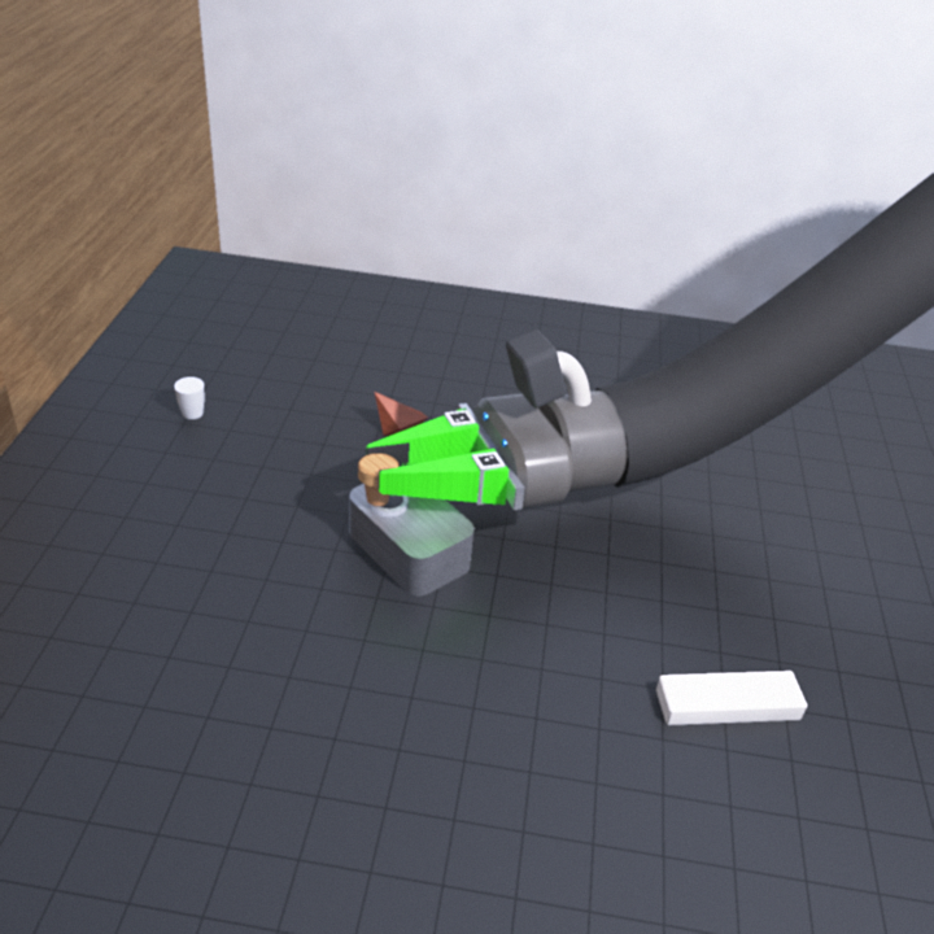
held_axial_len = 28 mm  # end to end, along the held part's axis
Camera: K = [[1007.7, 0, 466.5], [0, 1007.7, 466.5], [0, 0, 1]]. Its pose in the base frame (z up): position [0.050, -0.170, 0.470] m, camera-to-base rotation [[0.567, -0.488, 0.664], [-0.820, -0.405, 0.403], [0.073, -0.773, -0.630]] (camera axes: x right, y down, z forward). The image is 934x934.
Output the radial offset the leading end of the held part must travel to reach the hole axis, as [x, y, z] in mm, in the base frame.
[5.9, -4.8, 0.0]
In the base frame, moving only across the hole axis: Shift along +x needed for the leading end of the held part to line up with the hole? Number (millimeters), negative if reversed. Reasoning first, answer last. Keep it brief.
Move right ≈ 7.4 mm, along [0.61, -0.80, 0.00]
Move farther from the camera ≈ 1.8 mm, along [0.80, 0.61, 0.00]
x: 7.4 × 0.61 + 1.8 × 0.8 = 6.0 mm
=> 6.0
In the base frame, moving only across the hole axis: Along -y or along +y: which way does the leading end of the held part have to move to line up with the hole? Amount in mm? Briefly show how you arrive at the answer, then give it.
Move right ≈ 7.4 mm, along [0.61, -0.80, 0.00]
Move farther from the camera ≈ 1.8 mm, along [0.80, 0.61, 0.00]
y: 7.4 × -0.8 + 1.8 × 0.61 = -4.8 mm
=> -y, 4.8 mm
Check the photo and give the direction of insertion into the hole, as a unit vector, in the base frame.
[0.00, 0.00, -1.00]
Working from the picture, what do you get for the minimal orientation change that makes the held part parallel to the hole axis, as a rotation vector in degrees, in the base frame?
[4, -5, 0]
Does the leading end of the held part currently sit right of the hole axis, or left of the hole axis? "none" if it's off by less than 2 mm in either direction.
left
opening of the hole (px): (389, 499)
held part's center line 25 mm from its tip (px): (378, 467)
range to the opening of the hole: 65.7 cm
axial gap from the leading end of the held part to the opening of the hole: 0.9 mm
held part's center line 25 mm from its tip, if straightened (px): (378, 469)
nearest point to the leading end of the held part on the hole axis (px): (389, 498)
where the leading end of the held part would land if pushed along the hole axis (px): (377, 500)
